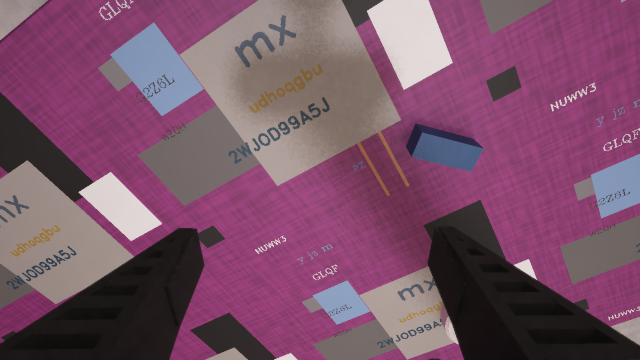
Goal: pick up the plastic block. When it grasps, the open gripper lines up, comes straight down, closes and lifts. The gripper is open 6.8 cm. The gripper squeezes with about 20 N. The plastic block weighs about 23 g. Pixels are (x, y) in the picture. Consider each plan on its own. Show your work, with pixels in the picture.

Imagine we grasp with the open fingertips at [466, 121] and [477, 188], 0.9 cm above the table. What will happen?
Way in: clear.
The fingers overlap it by 1.2 cm from their tips.
They meet a corner or a slope.
That's too steep for friction to hold.
Answer: It slips out as the fingers close.

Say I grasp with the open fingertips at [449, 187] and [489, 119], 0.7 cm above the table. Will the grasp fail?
Way in: clear.
The fingers overlap it by 1.5 cm from their tips.
Width at the pads: 2.1 cm
Once gripped, the pads press on it head-on.
Weight: about 23 g
Center of mass: [443, 147], 2.5 cm horizontally from the middle of where it's gripped
The pads can hold that.
Answer: No

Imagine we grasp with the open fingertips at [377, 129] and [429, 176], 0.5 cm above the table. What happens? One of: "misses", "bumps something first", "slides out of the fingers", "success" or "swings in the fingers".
Way in: clear.
The fingers overlap it by 1.6 cm from their tips.
They meet a corner or a slope.
That's too steep for friction to hold.
Answer: slides out of the fingers

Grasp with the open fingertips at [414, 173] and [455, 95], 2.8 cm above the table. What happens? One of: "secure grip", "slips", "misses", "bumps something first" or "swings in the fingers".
Way in: clear.
Between the pads: nothing. They close 0.6 cm short of it.
Answer: misses

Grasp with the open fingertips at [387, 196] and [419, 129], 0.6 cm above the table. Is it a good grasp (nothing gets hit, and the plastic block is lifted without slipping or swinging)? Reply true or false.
Way in: a finger hits the plastic block at [420, 135].
Answer: false
